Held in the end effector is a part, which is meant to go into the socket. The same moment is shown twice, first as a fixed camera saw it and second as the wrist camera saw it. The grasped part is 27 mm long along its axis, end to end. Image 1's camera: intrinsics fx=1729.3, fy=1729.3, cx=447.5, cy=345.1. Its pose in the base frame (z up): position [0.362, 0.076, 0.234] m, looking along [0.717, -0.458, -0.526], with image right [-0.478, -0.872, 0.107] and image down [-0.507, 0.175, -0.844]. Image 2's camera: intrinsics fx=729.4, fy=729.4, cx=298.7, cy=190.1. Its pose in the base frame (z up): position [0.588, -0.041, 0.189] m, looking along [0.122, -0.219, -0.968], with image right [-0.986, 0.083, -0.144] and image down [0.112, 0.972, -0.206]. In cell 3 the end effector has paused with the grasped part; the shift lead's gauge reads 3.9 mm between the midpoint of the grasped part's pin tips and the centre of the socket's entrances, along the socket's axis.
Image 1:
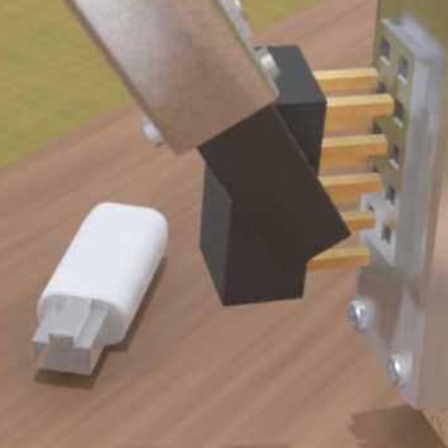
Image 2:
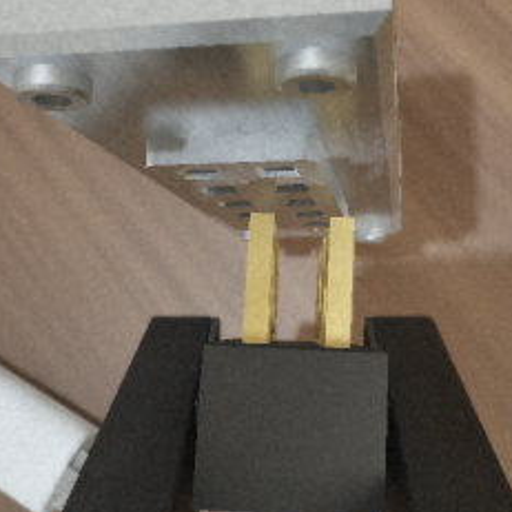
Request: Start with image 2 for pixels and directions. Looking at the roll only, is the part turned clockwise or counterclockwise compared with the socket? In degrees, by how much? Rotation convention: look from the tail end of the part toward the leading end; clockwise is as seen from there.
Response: Clockwise, 9°

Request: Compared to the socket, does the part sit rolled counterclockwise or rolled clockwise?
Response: Clockwise

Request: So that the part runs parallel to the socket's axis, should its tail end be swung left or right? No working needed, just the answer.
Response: Right

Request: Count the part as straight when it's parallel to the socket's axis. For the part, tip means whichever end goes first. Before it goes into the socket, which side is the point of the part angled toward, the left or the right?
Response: It's angled toward the right.

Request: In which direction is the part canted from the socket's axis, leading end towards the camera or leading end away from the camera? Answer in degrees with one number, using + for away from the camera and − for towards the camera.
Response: -1

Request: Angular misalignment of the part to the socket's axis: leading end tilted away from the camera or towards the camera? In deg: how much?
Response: Towards, 1°

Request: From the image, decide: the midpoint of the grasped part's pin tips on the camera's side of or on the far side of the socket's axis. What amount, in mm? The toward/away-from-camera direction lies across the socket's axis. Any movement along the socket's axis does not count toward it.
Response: Far side, 2 mm

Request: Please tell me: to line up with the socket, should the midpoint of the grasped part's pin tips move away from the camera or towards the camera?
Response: Towards

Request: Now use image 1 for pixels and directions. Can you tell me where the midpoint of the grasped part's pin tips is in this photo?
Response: (371, 168)

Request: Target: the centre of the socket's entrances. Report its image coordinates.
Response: (385, 144)

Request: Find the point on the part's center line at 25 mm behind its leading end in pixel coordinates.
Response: (231, 180)

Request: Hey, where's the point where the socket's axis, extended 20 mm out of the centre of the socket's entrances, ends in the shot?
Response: (277, 154)

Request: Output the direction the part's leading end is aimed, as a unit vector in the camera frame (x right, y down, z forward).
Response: [0.93, -0.11, 0.35]

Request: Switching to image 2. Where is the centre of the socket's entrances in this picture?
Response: (267, 203)

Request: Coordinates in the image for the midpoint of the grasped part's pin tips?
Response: (300, 237)

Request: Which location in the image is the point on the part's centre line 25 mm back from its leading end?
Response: (289, 450)

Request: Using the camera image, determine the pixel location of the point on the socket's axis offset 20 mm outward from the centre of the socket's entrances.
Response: (266, 373)

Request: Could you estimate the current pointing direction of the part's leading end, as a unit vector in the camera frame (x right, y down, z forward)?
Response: [0.05, -0.98, 0.19]

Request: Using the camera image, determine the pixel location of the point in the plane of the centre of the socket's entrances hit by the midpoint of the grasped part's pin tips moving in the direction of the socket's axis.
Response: (300, 206)

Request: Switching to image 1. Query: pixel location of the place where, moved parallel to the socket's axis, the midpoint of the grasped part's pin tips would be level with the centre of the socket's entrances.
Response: (392, 166)

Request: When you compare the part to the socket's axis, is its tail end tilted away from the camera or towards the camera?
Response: Away
